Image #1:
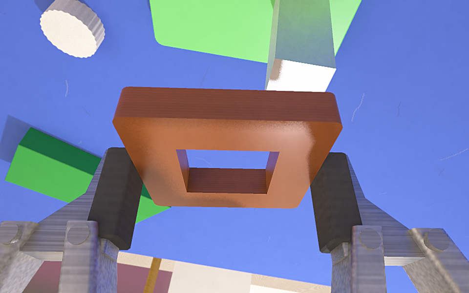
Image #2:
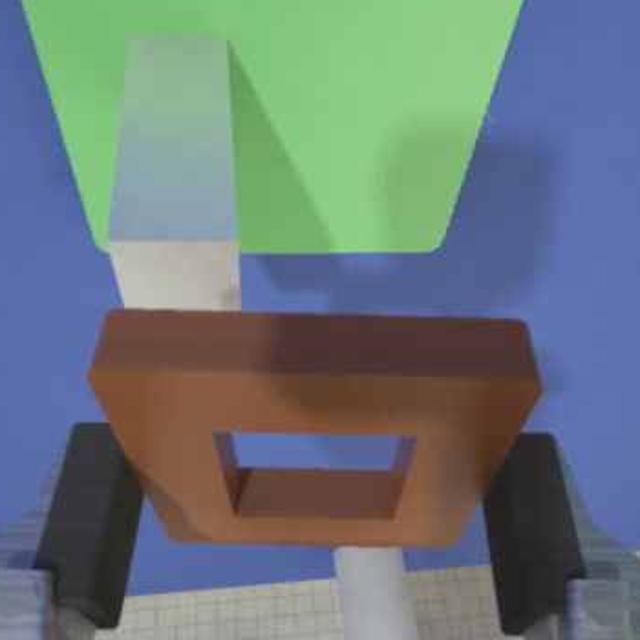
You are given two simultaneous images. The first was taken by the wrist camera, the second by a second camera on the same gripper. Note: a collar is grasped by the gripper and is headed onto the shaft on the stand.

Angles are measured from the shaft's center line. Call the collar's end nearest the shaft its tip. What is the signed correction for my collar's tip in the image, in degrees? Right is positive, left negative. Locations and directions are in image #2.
-7.4°

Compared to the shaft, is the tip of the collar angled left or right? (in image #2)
Right.

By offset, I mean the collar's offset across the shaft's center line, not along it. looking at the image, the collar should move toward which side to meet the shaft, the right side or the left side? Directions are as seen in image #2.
the left side

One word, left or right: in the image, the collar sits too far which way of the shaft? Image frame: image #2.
right

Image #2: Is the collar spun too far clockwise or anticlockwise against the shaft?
anticlockwise

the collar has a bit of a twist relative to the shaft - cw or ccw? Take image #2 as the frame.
ccw
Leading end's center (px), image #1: [228, 147]
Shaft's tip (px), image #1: [296, 86]
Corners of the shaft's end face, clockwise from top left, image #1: [274, 58], [336, 68], [315, 109], [263, 101]
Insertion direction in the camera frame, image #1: [0.13, -0.81, 0.57]
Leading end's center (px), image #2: [315, 427]
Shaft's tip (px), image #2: [180, 287]
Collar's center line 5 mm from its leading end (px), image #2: [315, 458]
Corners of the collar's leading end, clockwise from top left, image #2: [98, 305], [534, 317], [448, 502], [179, 497]
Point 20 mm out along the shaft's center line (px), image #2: [179, 385]
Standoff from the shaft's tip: 29.0 mm
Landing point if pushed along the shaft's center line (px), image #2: [297, 281]
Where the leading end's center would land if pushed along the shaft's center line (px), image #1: [240, 78]

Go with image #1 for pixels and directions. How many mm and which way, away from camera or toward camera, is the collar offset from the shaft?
1.4 mm toward the camera.

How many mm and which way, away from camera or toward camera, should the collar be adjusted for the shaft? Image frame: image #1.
1.4 mm away from the camera.
